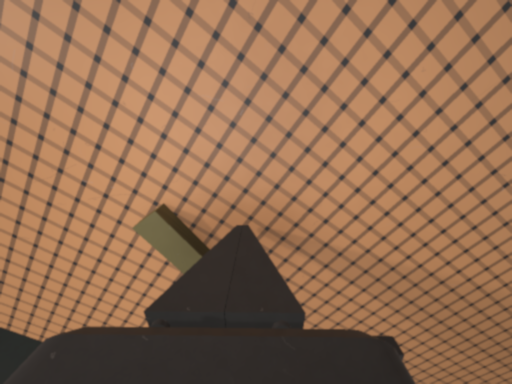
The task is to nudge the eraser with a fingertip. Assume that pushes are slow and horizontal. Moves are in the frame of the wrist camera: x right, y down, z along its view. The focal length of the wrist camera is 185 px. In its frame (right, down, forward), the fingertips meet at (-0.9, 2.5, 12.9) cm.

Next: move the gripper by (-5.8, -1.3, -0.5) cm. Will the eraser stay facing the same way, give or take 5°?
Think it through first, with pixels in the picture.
The push goes from (242, 227) to (154, 209).
In the picture, it goes mostly left.
The center of mass is at (177, 242).
The push's line passes above the center of mass.
Pushing left, above the center of mass, turns it counterclockwise.
Answer: No
